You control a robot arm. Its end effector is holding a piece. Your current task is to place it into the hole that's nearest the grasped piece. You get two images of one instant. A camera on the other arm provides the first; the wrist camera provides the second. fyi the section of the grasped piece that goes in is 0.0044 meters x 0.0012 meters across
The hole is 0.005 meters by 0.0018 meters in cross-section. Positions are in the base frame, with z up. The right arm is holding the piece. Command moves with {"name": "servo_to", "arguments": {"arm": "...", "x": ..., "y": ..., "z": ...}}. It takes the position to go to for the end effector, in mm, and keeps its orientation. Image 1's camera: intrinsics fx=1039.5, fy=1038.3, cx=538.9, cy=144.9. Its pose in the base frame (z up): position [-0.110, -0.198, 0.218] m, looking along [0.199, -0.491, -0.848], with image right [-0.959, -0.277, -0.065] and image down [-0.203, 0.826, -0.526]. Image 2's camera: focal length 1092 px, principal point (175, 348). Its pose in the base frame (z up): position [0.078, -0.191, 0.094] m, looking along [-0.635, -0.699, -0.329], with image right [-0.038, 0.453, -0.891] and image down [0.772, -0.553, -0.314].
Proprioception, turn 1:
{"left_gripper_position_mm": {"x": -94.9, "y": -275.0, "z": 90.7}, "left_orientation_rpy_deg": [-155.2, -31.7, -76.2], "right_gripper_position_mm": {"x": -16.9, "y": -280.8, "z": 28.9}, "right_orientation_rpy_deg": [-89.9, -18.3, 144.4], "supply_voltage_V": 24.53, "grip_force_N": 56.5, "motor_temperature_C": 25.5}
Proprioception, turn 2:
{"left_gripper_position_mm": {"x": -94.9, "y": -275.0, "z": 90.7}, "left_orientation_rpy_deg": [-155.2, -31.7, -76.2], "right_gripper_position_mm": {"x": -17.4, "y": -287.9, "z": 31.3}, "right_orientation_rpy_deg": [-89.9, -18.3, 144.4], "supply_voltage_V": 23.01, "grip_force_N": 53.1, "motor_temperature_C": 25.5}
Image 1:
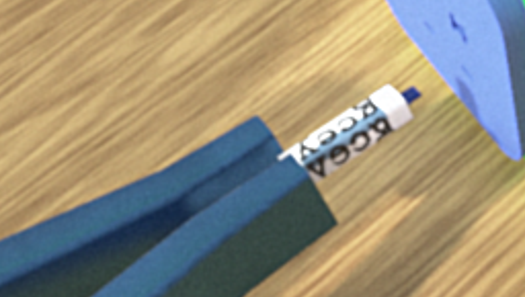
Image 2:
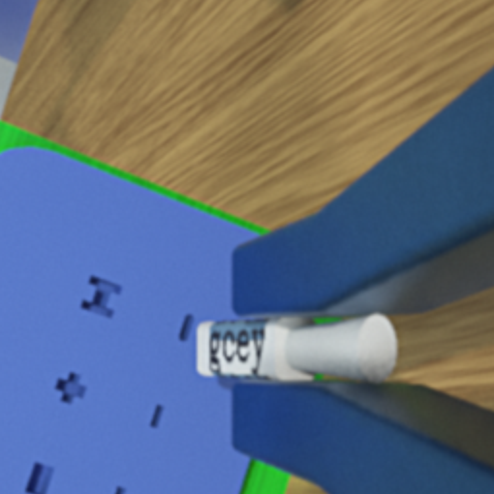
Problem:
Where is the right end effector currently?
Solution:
{"x": -17.4, "y": -287.9, "z": 31.3}

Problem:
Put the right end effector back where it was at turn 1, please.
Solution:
{"name": "servo_to", "arguments": {"arm": "right", "x": -16.9, "y": -280.8, "z": 28.9}}

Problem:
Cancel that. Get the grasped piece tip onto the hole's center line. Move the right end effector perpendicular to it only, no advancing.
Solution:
{"name": "servo_to", "arguments": {"arm": "right", "x": -19.8, "y": -286.0, "z": 31.5}}
